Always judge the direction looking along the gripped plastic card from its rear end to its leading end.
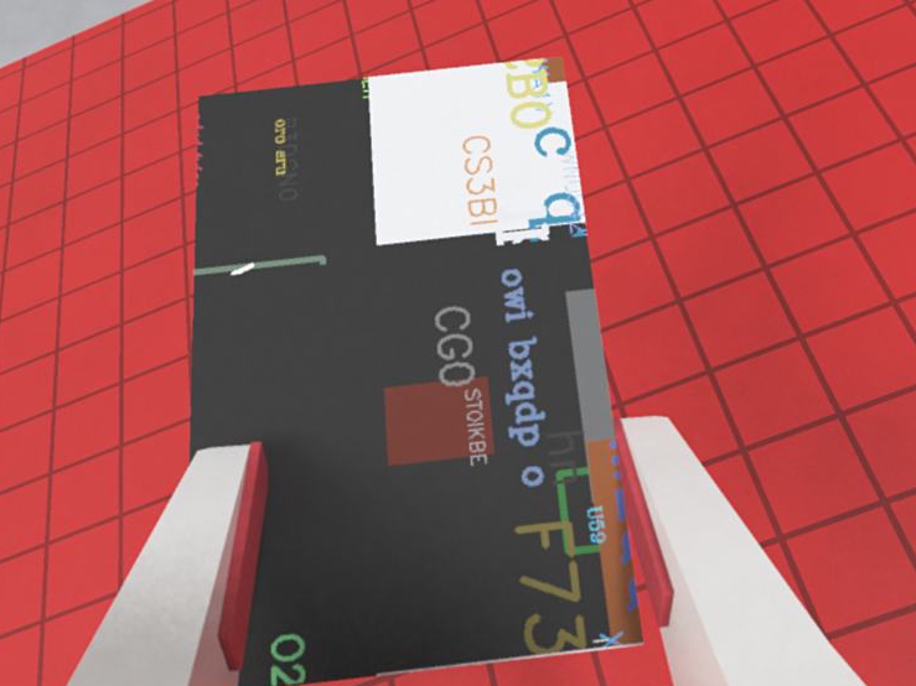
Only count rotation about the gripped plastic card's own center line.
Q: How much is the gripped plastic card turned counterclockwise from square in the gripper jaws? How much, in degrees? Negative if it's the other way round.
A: +7
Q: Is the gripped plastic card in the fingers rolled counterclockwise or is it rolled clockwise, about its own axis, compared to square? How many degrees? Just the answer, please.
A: Counterclockwise, 7 degrees
